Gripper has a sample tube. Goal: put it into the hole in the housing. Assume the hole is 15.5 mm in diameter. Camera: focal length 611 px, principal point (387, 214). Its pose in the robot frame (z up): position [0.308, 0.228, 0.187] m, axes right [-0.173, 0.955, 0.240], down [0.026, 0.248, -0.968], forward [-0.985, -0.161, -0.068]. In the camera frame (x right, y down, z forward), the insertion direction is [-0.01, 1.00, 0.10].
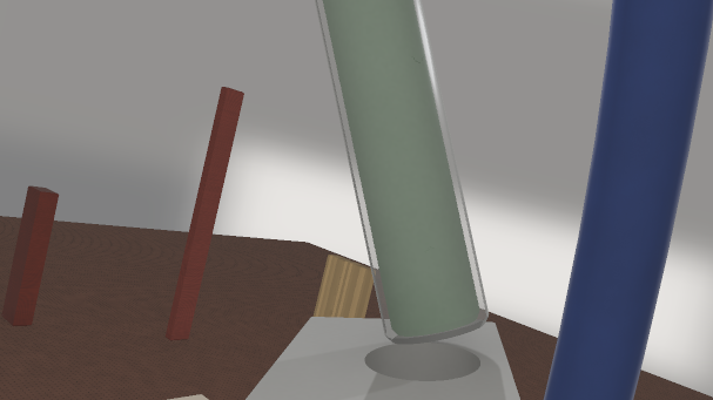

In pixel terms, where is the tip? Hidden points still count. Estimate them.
(438, 331)

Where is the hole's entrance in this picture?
(422, 359)

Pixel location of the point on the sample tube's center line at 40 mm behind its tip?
(379, 54)

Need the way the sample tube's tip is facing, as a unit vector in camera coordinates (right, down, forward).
[0.21, 0.98, -0.03]

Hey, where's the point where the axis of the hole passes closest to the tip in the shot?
(422, 339)

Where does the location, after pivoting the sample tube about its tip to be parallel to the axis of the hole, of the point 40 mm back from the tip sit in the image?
(443, 39)

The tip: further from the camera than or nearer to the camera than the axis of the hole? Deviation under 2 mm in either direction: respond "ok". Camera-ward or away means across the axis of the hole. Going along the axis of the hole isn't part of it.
further

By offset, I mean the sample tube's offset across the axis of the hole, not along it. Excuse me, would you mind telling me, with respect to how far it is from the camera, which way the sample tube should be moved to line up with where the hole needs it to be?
Nearer the camera

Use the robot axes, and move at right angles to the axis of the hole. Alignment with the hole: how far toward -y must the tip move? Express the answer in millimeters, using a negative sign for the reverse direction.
1.5

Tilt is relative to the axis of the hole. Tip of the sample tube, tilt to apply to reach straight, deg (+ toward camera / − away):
-6°

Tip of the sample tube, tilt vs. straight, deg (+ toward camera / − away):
6°

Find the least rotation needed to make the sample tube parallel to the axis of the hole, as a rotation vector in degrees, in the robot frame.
[-13, 4, 2]

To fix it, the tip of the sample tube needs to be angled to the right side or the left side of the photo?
It needs to be angled to the left side.

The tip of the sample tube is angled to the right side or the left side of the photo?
It is angled to the right side.

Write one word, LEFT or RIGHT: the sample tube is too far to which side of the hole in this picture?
RIGHT

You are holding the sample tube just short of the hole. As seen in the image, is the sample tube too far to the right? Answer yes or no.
Yes

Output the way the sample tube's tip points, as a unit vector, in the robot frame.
[0.02, 0.44, -0.90]

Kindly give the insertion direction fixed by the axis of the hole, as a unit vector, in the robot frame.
[-0.07, 0.22, -0.97]
